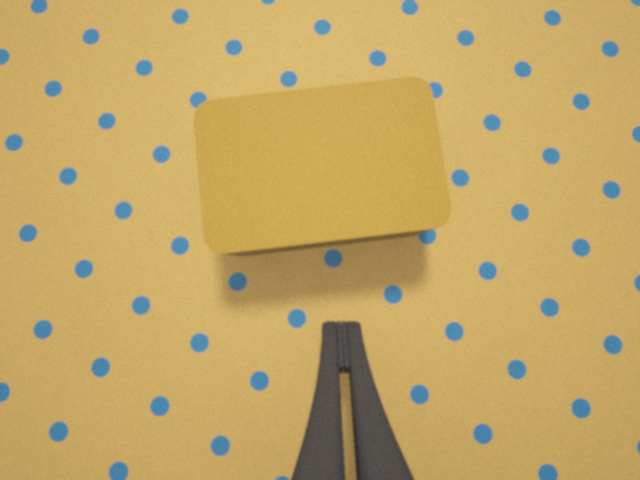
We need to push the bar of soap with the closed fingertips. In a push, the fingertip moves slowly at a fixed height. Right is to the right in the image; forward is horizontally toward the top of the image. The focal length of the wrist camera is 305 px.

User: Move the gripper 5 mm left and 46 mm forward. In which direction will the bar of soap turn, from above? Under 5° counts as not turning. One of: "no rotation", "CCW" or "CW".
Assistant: no rotation

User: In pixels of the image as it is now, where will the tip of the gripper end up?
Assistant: [327, 217]

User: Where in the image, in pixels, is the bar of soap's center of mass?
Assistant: [320, 173]

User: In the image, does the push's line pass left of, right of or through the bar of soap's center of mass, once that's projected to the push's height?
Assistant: Through it

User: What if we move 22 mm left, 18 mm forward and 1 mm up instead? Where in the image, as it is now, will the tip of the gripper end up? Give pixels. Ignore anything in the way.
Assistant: [289, 282]
